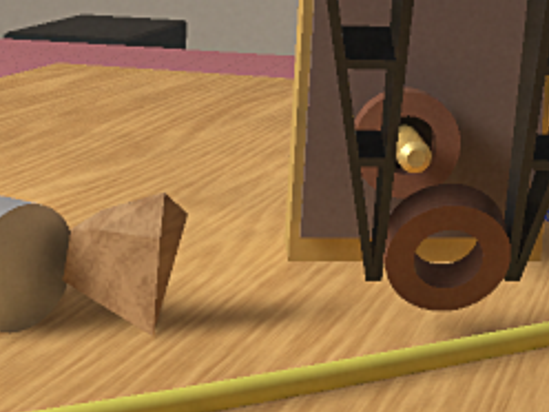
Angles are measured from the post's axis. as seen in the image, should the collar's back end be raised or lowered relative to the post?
it should be raised.
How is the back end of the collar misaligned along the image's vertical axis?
Tilted down
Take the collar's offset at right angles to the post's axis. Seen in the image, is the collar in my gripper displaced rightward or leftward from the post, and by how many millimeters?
Rightward, 1.7 mm
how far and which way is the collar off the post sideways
1.7 mm right
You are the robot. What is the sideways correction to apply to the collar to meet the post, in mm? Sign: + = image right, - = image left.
-1.7 mm
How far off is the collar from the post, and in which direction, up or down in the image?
9.7 mm down
